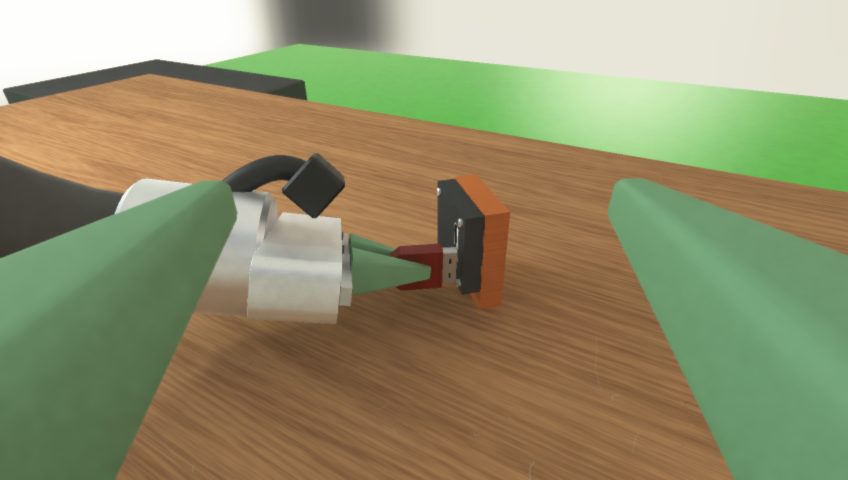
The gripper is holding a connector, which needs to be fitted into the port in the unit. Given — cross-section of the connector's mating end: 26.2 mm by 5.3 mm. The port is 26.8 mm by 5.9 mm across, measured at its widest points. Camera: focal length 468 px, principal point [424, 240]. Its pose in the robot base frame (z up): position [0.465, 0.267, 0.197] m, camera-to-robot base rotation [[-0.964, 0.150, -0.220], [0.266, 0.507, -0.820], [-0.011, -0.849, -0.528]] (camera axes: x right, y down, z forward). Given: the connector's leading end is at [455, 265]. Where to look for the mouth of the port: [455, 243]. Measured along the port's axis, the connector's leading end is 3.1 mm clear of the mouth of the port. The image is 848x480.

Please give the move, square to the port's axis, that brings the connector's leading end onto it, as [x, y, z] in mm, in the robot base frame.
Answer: [0.0, -9.9, 8.9]

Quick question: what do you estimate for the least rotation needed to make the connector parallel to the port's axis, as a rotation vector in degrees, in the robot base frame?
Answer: [0, 0, 9]

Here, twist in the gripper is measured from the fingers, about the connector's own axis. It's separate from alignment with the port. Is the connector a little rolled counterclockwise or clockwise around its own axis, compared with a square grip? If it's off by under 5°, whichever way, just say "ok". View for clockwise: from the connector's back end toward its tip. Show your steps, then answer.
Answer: Across its tip, its midline runs from [455, 280] to [457, 248]
Square in the fingers, that would run from [456, 285] to [455, 244]
So it's rolled about 25° clockwise
Answer: clockwise

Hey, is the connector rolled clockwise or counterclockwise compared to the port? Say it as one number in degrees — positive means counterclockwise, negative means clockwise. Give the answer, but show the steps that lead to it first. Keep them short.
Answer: Across its tip, its midline runs from [455, 280] to [457, 248]
Matched to the port, that would run from [455, 282] to [456, 246]
So it's rolled about 6° clockwise
Answer: -6

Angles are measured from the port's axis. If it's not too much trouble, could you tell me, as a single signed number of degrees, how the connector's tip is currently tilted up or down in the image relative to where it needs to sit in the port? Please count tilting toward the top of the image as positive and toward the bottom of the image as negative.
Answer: -6°

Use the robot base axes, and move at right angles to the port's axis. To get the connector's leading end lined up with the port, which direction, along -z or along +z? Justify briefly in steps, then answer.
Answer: Move toward the bottom of the picture ≈ -13.0 mm, along [0.00, 0.58, -0.82]
Move to the far side ≈ 3.0 mm, along [0.00, -0.82, -0.58]
z: -13.0 × -0.82 + 3.0 × -0.58 = 8.9 mm
Answer: +z

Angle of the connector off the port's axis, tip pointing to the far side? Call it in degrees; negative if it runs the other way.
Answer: -7

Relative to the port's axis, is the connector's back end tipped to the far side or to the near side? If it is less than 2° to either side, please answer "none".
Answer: far side

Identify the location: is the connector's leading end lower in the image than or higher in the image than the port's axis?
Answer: lower

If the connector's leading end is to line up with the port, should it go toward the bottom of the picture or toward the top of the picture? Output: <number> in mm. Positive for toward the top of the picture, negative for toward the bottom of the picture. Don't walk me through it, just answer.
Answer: 13.0

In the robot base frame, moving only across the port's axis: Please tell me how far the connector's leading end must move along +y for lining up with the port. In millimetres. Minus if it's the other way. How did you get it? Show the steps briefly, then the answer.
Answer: Move toward the bottom of the picture ≈ -13.0 mm, along [0.00, 0.58, -0.82]
Move to the far side ≈ 3.0 mm, along [0.00, -0.82, -0.58]
y: -13.0 × 0.58 + 3.0 × -0.82 = -10.0 mm
Answer: -10.0
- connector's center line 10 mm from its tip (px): [439, 266]
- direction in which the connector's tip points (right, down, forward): [0.99, -0.06, 0.09]
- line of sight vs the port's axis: 73°
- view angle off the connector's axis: 81°
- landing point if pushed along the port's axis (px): [460, 264]
